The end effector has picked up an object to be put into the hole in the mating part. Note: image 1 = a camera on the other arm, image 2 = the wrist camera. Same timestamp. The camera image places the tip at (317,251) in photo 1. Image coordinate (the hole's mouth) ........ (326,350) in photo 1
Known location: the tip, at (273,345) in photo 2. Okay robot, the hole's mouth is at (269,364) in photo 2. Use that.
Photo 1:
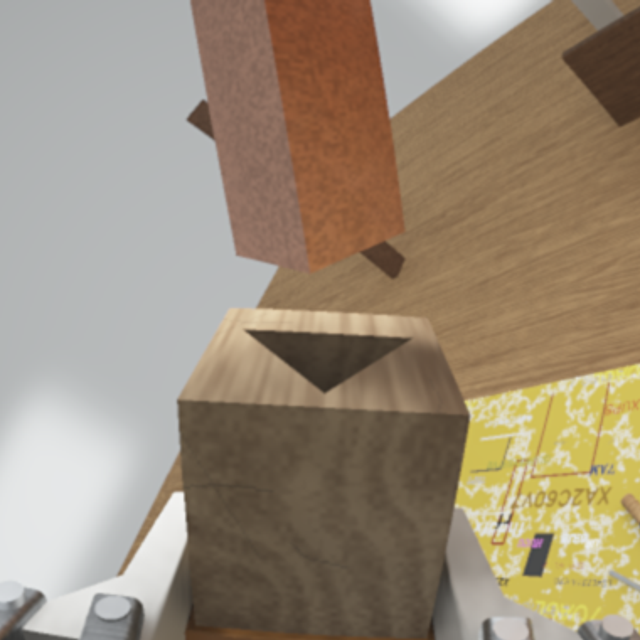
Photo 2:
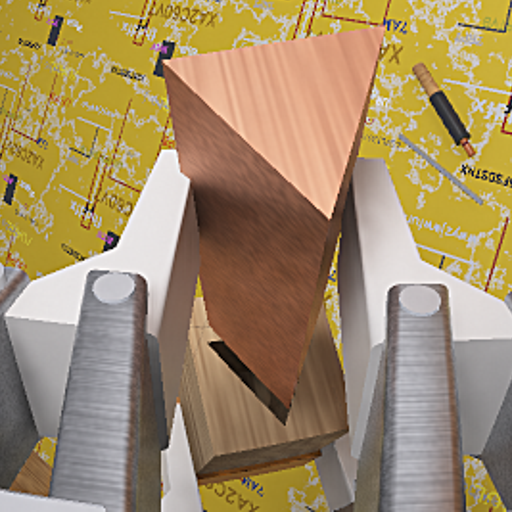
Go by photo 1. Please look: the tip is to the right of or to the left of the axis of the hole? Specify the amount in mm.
2.1 mm left
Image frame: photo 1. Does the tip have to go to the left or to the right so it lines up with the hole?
right
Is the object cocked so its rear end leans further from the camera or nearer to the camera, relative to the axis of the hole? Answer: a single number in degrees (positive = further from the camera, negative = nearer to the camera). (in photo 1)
1.1
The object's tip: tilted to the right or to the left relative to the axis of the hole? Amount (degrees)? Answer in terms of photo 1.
11.1° right
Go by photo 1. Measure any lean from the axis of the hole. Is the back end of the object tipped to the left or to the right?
left
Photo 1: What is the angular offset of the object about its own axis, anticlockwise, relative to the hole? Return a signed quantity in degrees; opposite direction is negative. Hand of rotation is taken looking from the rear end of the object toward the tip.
-1.2
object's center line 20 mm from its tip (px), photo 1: (294,115)
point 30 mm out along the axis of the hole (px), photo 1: (336,148)
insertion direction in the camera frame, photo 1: [-0.03, 0.91, 0.42]
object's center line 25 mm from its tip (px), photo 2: (276,309)
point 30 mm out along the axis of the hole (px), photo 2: (299,325)
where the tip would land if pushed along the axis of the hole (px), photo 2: (260,363)
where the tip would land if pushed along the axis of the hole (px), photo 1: (313,347)
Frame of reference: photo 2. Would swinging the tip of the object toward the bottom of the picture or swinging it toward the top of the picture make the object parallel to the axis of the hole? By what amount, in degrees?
1.7° down
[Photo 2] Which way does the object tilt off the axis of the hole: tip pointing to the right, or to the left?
right
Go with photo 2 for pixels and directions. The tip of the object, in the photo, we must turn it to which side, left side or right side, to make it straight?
left
